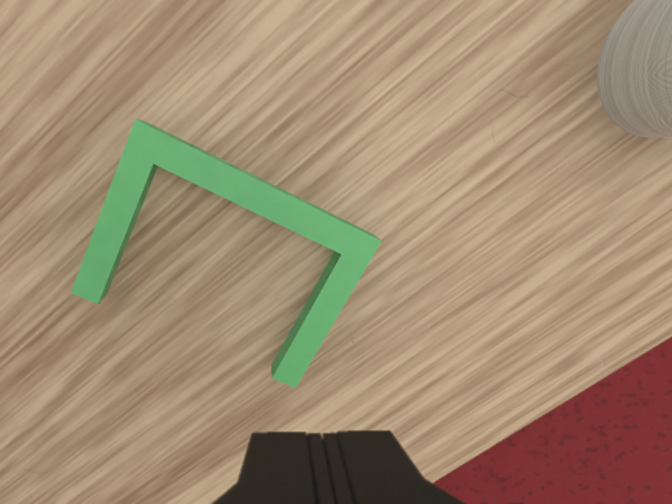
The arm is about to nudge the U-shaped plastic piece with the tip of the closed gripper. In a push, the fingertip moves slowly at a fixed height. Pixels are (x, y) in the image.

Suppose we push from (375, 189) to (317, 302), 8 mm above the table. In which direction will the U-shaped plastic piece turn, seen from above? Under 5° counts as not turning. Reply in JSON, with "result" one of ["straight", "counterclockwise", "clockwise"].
{"result": "clockwise"}
